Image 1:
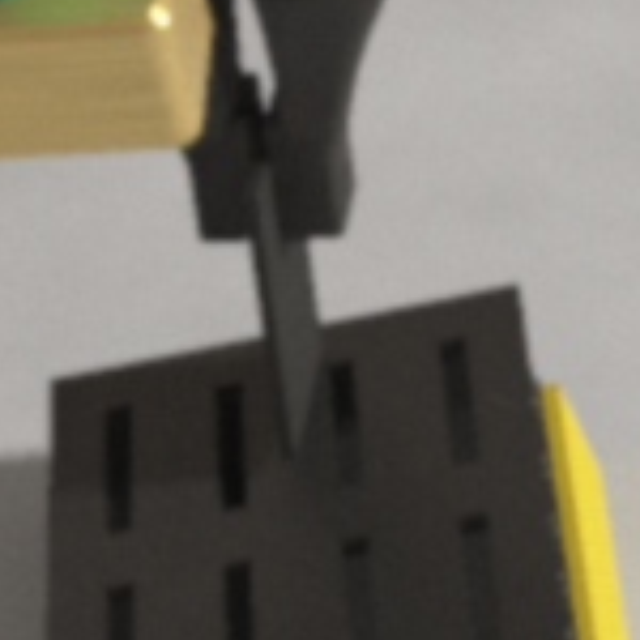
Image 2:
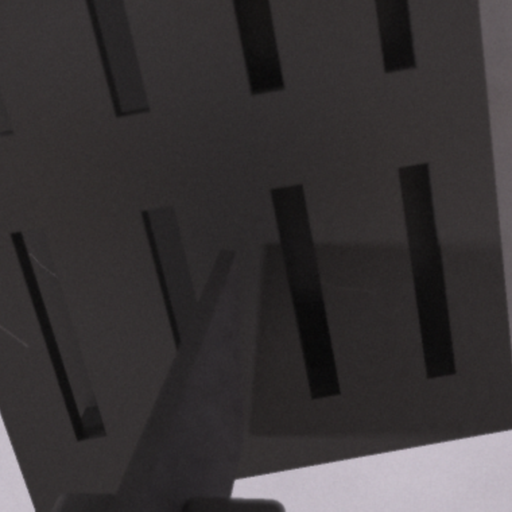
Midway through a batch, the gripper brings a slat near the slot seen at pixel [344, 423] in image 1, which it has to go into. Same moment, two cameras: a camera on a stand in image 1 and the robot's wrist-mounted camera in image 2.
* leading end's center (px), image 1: [302, 402]
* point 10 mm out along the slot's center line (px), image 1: [330, 367]
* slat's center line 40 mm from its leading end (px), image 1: [269, 167]
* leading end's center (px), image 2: [232, 350]
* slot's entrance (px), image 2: [184, 318]
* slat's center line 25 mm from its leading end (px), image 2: [190, 491]
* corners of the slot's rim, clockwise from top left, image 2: [140, 211], [173, 205], [224, 415], [194, 420]
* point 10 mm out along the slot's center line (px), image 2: [172, 360]
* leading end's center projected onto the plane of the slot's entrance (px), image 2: [233, 344]
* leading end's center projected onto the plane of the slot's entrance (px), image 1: [304, 410]

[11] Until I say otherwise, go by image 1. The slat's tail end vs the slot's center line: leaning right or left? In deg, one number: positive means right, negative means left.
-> +6

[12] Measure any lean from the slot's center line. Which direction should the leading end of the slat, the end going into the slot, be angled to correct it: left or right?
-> right

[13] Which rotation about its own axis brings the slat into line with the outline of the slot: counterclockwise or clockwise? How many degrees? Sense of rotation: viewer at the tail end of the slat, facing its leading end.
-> counterclockwise, 10°

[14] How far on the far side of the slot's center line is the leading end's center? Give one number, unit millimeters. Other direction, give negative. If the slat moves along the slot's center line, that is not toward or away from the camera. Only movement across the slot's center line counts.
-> +5.9

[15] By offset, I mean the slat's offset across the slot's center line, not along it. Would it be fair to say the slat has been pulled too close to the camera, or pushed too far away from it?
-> pushed

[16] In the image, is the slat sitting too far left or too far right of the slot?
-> Left

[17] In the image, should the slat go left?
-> No
